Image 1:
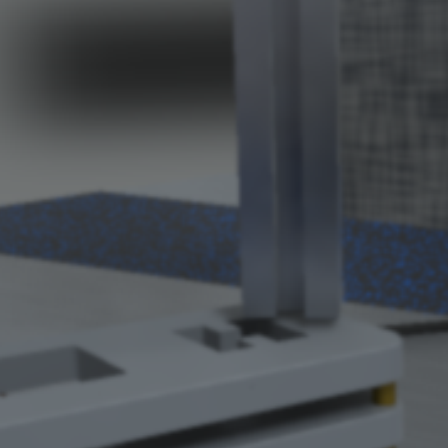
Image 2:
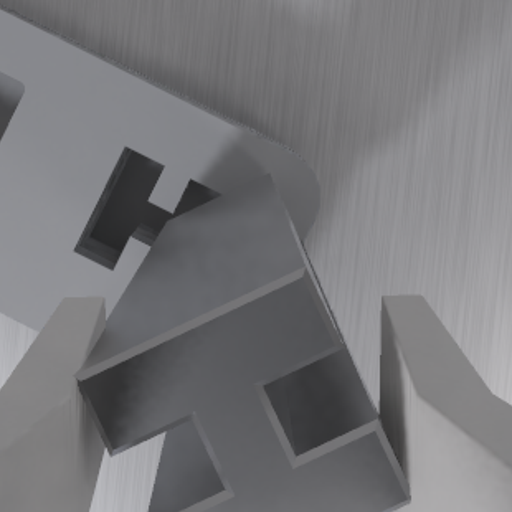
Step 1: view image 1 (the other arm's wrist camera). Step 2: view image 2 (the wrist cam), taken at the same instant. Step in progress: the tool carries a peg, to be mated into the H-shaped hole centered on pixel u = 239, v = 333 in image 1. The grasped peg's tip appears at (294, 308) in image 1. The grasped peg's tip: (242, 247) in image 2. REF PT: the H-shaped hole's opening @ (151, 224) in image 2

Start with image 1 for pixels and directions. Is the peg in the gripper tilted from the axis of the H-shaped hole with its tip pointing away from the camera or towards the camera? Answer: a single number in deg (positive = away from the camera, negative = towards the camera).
0

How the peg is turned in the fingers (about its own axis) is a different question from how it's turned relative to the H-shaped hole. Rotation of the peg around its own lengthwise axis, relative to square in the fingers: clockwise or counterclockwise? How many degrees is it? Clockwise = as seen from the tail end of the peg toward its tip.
25° counterclockwise

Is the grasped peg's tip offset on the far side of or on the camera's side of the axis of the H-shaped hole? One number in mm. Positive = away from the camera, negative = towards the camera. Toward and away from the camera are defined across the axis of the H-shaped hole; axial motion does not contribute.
12.5

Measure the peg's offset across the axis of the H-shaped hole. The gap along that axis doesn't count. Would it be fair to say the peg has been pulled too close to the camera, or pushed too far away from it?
pushed

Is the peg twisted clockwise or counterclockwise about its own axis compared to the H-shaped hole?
clockwise
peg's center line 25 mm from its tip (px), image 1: (292, 198)
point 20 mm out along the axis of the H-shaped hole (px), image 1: (236, 241)
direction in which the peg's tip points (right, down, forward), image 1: [0.03, 0.98, 0.22]
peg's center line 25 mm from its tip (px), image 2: (242, 269)
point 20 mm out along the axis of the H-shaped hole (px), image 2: (141, 238)
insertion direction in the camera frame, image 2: [0.01, 0.00, 1.00]
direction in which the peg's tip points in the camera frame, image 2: [0.01, 0.00, 1.00]
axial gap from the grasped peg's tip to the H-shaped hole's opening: 2.1 mm
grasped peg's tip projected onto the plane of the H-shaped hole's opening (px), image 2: (242, 246)
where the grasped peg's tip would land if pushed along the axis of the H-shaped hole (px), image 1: (294, 318)

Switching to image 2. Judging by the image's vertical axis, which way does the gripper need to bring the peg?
Up

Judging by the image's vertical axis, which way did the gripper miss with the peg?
Down

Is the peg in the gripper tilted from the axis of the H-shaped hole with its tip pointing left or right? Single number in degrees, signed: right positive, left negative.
0
